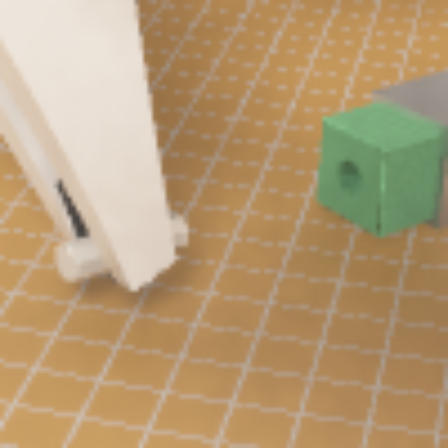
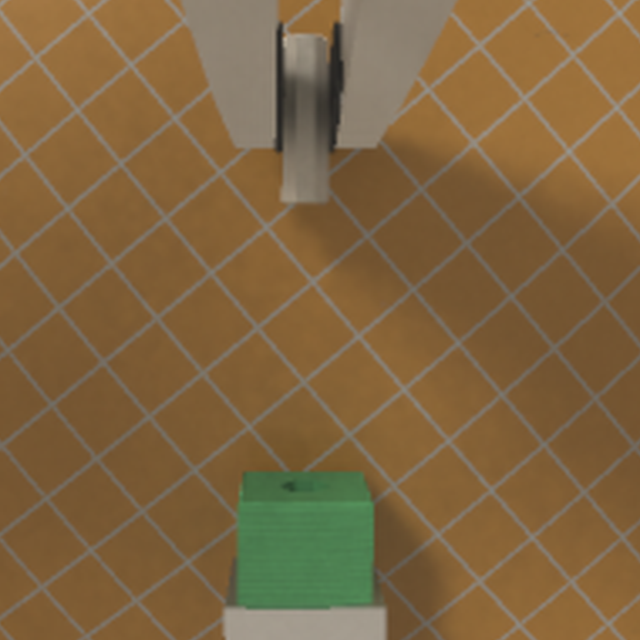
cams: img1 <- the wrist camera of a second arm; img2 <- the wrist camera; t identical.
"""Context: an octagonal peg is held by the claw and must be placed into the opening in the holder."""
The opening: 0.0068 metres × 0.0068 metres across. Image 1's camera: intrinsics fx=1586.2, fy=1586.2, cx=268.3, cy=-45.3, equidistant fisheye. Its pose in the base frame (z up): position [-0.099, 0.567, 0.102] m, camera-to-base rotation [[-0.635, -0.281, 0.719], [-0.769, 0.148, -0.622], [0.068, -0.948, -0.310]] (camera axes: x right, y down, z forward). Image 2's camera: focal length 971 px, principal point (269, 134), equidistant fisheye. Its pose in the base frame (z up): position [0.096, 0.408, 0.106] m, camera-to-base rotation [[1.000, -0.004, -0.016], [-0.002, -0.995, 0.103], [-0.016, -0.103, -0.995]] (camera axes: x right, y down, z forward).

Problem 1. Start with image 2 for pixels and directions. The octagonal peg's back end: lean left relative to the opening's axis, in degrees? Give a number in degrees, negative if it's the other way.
0
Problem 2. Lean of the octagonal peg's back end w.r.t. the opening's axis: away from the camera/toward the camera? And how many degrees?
1° away
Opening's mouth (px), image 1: (349, 177)
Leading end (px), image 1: (178, 228)
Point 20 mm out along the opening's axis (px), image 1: (270, 203)
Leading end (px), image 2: (304, 203)
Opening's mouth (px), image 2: (304, 486)
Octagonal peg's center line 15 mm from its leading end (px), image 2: (305, 99)
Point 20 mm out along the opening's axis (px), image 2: (305, 351)
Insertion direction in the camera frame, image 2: [0.00, 0.99, -0.10]
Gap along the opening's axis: 41 mm
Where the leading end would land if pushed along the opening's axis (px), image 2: (304, 487)
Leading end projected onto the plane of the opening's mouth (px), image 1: (349, 175)
